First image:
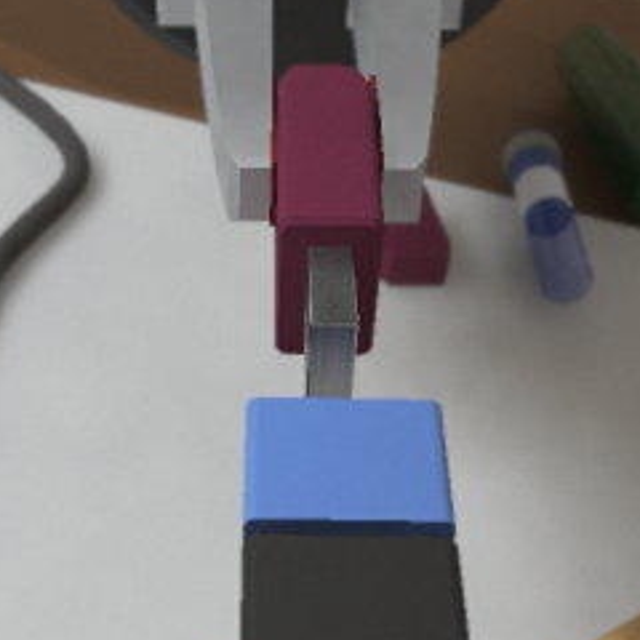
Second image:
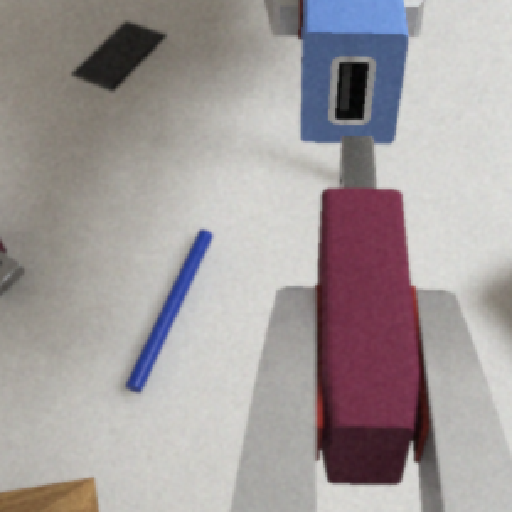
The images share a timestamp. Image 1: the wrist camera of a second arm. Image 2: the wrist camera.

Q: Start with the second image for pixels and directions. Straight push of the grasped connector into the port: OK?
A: Yes. It's lined up and straight, so guide it straight in.
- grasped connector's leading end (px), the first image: (330, 372)
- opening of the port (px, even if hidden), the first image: (335, 496)
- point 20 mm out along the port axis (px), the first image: (329, 344)
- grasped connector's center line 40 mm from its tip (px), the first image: (321, 139)
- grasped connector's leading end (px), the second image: (354, 164)
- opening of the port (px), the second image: (351, 91)
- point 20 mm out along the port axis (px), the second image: (355, 185)
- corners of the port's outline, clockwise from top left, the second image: (338, 61), (369, 62), (363, 119), (334, 119)
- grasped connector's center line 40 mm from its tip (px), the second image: (366, 424)
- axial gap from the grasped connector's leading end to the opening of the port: 15.9 mm
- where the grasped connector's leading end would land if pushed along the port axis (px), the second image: (351, 91)
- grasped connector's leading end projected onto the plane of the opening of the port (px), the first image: (335, 496)
